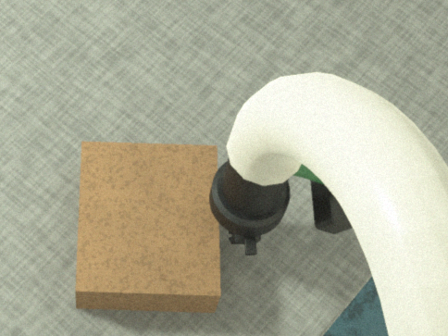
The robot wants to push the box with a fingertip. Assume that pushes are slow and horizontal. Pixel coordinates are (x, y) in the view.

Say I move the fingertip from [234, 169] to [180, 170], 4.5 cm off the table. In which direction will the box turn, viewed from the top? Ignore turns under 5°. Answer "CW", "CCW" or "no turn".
CCW
